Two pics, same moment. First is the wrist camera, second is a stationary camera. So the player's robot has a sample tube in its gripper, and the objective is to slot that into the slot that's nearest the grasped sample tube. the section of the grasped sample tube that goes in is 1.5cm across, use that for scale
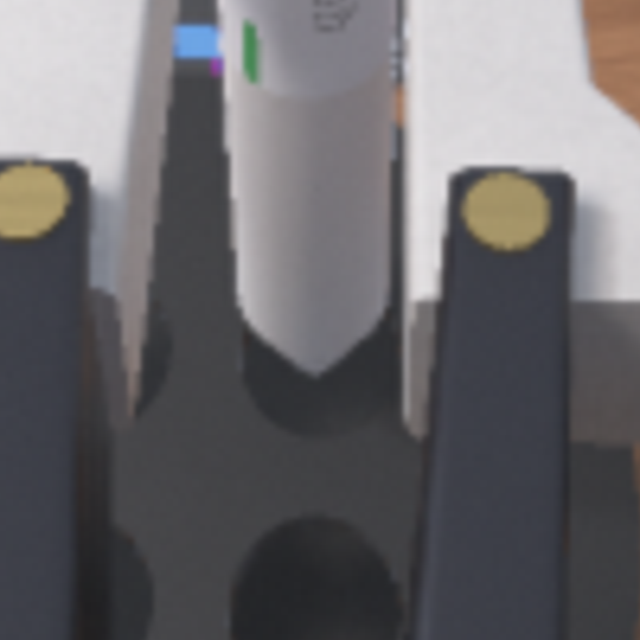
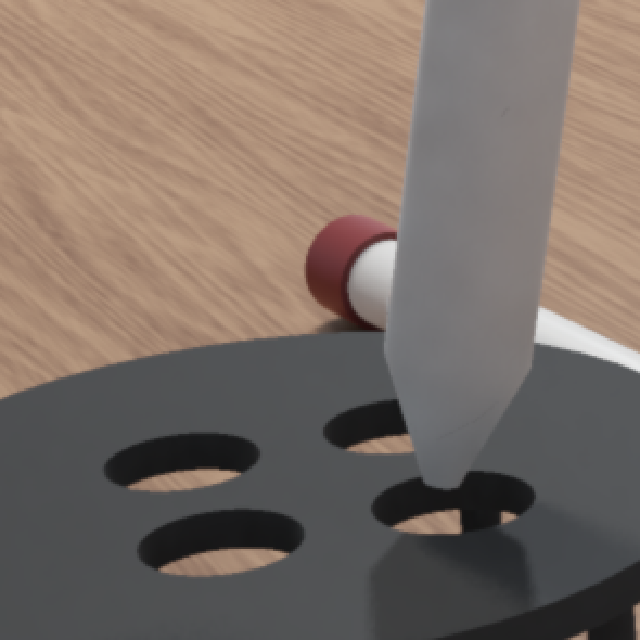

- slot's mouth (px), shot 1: [321, 354]
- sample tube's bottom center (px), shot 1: [315, 356]
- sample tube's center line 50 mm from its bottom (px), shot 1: [308, 53]
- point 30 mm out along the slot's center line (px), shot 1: [308, 245]
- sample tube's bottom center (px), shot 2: [441, 482]
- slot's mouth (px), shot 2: [453, 501]
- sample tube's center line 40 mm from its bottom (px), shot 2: [489, 102]
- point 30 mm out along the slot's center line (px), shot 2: [429, 221]
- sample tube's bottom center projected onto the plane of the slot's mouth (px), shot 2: [443, 501]
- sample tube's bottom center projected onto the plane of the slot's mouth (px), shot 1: [315, 363]

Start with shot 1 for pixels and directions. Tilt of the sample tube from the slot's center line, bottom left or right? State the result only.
left

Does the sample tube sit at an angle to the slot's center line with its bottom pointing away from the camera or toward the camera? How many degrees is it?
toward, 11°

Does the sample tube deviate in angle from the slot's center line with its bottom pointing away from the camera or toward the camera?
toward
